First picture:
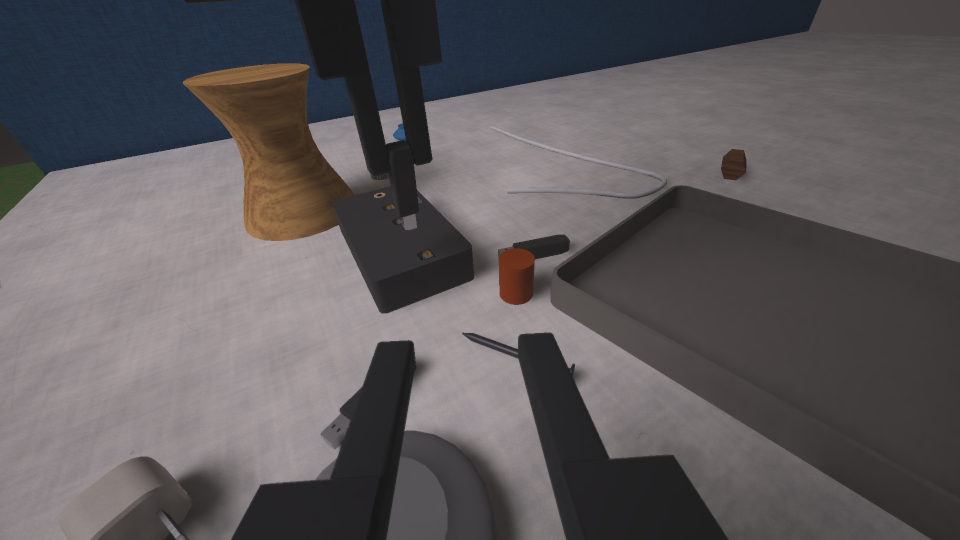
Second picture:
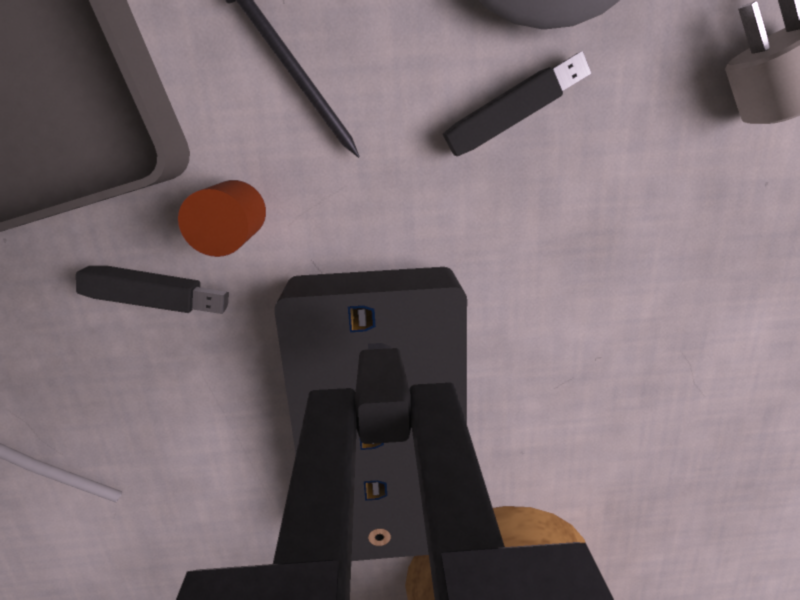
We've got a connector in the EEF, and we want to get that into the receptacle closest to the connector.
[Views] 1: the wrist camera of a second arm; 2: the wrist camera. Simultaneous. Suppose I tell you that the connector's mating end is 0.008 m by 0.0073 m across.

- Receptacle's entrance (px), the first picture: (425, 254)
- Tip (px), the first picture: (409, 225)
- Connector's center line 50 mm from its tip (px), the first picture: (398, 152)
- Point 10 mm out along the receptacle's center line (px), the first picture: (423, 242)
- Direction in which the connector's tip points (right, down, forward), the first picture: [-0.04, 0.67, 0.74]
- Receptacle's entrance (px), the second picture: (361, 318)
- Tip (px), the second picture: (379, 354)
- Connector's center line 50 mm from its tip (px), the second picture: (383, 416)
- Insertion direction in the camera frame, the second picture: [-0.06, -0.34, 0.94]
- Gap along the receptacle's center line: 22.0 mm
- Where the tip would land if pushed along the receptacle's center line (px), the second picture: (378, 327)
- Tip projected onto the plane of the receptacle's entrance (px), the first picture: (414, 254)
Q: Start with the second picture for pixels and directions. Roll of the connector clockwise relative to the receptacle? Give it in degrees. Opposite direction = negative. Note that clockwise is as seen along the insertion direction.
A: 1
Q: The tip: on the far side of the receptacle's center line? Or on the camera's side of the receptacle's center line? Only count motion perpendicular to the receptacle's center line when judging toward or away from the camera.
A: Far side
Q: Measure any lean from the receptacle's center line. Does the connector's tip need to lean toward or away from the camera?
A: It needs to lean toward the camera.
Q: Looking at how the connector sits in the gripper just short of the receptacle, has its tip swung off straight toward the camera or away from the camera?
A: Its tip has swung 11° away from the camera.
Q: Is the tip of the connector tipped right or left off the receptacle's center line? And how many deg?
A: 0°
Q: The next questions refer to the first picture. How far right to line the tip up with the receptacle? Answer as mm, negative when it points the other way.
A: 6.8
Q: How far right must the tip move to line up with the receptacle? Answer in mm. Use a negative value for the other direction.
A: 6.8
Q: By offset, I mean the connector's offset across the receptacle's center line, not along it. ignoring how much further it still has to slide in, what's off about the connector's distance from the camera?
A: it's too far
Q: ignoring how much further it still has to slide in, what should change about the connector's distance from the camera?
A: make it closer
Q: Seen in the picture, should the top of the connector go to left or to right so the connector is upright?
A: left
